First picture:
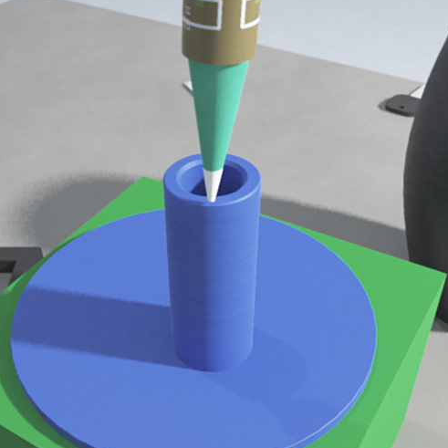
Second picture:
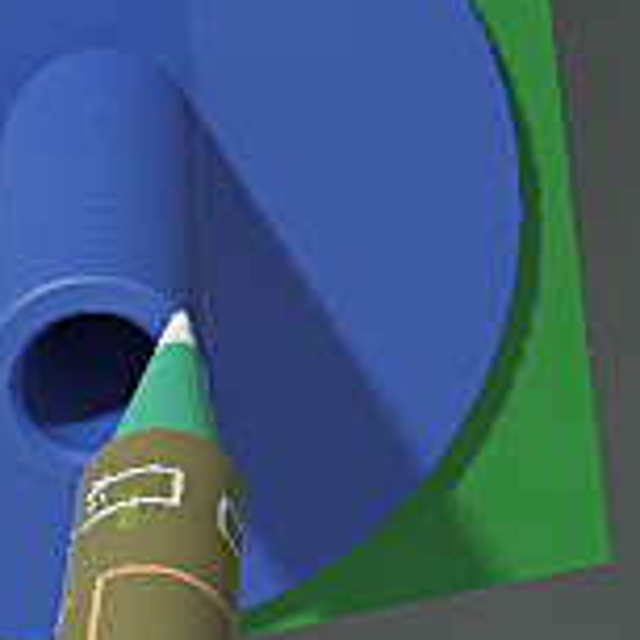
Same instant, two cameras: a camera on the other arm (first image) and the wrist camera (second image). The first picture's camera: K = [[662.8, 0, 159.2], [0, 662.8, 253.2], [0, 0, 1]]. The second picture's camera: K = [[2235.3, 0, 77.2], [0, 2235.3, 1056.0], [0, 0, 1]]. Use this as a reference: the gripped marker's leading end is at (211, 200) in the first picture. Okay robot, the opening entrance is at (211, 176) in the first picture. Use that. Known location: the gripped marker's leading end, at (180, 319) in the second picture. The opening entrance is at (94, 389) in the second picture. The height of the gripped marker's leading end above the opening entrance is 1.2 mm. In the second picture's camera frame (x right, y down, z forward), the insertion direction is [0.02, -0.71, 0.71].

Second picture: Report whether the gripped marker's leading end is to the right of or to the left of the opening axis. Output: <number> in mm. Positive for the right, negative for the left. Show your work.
Leading end at (180, 319), opening at (94, 389)
Gap along the axis ≈ 1.2 mm
Pushed straight in, it lands at (180, 313)
Its miss has a component of 85.4 px to the right
Scale that way ≈ 10.22 px/mm
Offset = 85.4 / 10.22 = 8.4 mm
=> 8.4
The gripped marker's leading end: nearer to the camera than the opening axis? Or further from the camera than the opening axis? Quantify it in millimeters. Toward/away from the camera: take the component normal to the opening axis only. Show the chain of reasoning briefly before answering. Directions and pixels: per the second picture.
The second picture: leading end at (180, 319), opening at (94, 389)
The first picture: leading end at (211, 200), opening at (211, 176)
Let g be the gap along the axis, d the offset away from the second picture's camera, and s the offset to the right in the second picture
s ≈ 8.4 mm
In the second picture it looks -6.7 mm out along the axis: 0.47 g + 0.88 d - 0.03 s = -6.7
In the first picture it looks -5.2 mm out along the axis: 0.84 g + 0.38 d - 0.38 s = -5.2
Solving: g = 1.2 mm, d = -8.0 mm
=> Nearer, 8.0 mm
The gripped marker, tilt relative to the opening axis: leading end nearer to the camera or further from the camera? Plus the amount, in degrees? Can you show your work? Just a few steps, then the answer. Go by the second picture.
Leading end at (180, 319)
50 mm back along its center line: (150, 609)
If it were straight, that would be at (188, 613)
The difference has a component of 3.0 px nearer to the camera
At about 10.56 px/mm, that's 3.0 / 10.56 = 0.3 mm
Its rear end leans asin(0.3 / 50) = 0° that way
=> 0 deg
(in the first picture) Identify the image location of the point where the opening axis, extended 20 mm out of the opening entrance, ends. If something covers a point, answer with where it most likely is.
(211, 99)
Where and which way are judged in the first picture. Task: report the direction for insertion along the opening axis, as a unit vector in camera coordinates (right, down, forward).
[0.05, 0.78, 0.63]
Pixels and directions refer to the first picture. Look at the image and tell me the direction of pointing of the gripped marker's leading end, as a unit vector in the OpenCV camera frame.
[0.00, 0.80, 0.60]
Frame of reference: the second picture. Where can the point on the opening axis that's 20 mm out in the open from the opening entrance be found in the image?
(91, 495)
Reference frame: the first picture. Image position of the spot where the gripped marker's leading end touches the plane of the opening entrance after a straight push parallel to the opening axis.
(211, 204)
